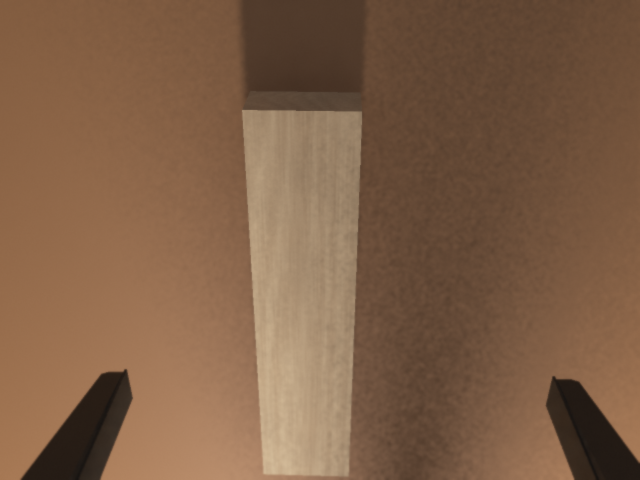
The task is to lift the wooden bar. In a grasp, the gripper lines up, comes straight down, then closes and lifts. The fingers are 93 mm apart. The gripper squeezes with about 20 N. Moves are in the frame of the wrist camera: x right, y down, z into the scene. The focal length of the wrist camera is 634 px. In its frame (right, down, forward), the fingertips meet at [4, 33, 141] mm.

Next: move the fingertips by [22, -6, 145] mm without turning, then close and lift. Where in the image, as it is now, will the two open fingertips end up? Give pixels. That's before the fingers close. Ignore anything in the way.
[275, 297] and [482, 300]

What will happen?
A finger hits the wooden bar on the way in.
